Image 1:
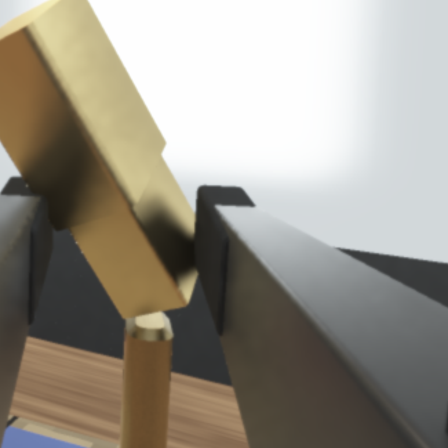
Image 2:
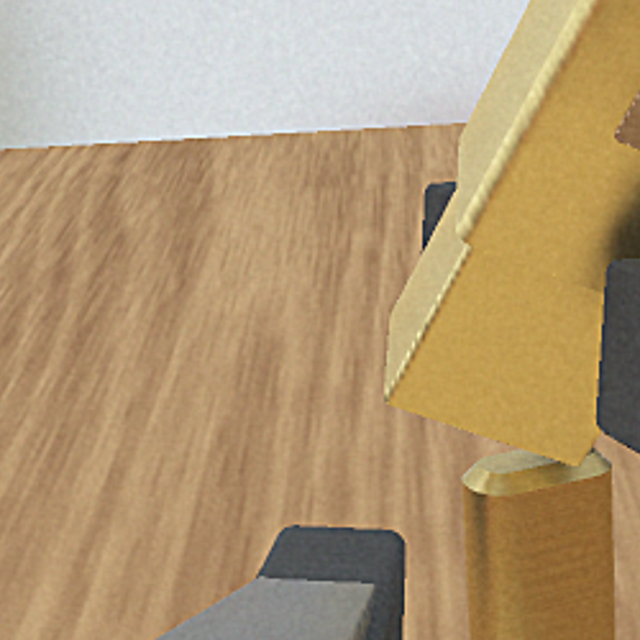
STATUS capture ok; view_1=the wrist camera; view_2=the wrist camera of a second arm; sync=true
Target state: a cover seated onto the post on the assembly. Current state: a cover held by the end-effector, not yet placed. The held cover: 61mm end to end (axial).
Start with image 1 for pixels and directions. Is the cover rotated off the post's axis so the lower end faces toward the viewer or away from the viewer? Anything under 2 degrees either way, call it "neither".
away
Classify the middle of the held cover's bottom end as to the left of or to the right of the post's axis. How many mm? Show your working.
Lower end at (167, 277), post at (148, 317)
Gap along the axis ≈ 7.2 mm
Pushed straight on, it lands at (166, 311)
Its miss has a component of 16.7 px to the right
Scale that way ≈ 4.87 px/mm
Offset = 16.7 / 4.87 = 3.4 mm
Answer: 3.4 mm right
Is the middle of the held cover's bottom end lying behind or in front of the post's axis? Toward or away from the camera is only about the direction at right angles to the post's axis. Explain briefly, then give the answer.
Image 1: lower end at (167, 277), post at (148, 317)
Image 2: lower end at (483, 389), post at (536, 456)
Let g be the gap along the axis, d the offset away from image 1's camera, and s the offset to the right in image 1
s ≈ 3.4 mm
In image 1 it looks 8.3 mm out along the axis: 0.95 g + 0.32 d = 8.3
In image 2 it looks -5.4 mm across the axis (right is positive): -0.92 d - 0.39 s = -5.4
Solving: g = 7.2 mm, d = 4.4 mm
Answer: behind
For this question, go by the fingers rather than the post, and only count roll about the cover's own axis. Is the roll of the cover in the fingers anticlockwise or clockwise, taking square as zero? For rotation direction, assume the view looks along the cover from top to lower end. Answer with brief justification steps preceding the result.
Across its lower end, its midline runs from (137, 284) to (200, 269)
Square in the fingers, that would run from (135, 292) to (200, 262)
So it's rolled about 20° clockwise
Answer: clockwise
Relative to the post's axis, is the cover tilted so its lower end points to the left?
no
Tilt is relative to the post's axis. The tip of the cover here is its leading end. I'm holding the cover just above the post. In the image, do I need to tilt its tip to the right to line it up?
No
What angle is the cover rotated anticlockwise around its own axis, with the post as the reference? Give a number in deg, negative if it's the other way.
-24
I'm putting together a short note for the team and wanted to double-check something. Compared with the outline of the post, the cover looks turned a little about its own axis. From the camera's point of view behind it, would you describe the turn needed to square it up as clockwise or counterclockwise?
Counterclockwise
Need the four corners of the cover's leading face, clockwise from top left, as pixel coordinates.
(150, 253), (210, 237), (188, 306), (121, 320)
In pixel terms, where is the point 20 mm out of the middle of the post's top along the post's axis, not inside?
(154, 219)
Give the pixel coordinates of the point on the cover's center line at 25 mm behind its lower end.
(110, 179)
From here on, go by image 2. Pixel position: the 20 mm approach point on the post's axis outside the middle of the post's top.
(530, 276)
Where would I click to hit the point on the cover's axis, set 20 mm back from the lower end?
(563, 254)
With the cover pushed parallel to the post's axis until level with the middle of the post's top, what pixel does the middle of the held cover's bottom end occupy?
(486, 452)
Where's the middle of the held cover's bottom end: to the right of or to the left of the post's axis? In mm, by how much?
5.4 mm left
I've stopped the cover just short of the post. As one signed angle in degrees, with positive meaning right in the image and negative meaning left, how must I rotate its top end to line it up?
-26°
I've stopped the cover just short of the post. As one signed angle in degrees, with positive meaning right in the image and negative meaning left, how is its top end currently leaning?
26°
